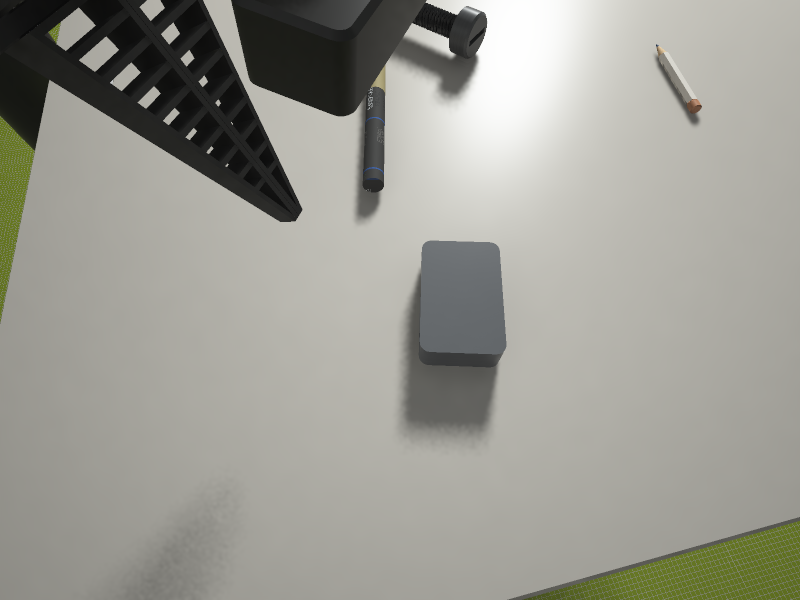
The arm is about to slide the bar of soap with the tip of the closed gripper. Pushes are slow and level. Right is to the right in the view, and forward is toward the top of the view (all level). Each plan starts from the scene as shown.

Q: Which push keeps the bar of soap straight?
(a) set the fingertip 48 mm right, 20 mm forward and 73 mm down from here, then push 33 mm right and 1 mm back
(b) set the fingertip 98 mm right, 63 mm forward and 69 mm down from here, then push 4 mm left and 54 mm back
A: (b)

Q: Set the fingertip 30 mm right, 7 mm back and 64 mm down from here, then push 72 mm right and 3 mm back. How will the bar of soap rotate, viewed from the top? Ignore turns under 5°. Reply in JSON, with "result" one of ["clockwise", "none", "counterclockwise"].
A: {"result": "clockwise"}

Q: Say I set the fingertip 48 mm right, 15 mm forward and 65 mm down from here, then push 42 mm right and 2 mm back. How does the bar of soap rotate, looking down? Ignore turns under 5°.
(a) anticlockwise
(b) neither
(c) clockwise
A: c

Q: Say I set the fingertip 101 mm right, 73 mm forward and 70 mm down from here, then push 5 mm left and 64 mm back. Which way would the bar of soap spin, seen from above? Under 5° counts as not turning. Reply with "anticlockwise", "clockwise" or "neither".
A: neither

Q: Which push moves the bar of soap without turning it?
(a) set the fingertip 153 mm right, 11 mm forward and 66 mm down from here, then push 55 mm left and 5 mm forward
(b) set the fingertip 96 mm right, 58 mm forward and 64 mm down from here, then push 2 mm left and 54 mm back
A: (b)

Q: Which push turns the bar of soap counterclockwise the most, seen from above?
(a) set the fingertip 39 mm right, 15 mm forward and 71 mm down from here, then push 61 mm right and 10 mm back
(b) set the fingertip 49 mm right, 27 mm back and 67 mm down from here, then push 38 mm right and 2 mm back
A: (b)

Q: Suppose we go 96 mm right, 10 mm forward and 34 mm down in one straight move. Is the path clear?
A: Yes

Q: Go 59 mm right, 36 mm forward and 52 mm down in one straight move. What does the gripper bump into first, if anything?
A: Nothing
